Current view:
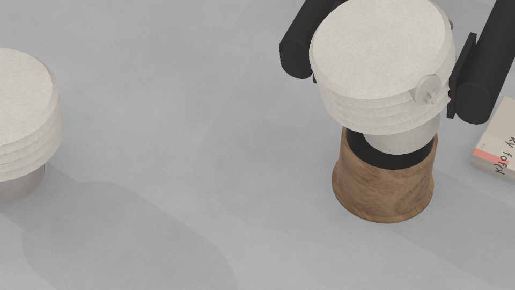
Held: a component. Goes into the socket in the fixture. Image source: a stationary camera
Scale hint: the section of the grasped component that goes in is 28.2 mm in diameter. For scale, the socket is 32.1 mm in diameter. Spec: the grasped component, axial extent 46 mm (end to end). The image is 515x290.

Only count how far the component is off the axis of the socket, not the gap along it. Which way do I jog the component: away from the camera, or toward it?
away
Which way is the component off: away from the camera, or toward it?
toward
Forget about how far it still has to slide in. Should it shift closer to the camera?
No
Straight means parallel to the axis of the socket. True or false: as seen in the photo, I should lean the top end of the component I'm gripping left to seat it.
False
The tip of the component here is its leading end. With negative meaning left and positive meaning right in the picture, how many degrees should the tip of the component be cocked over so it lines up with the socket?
-15°
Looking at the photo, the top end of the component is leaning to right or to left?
left
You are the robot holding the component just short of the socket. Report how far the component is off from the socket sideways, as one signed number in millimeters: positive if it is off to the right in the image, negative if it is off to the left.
+4 mm
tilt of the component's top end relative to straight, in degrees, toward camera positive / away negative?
+5°
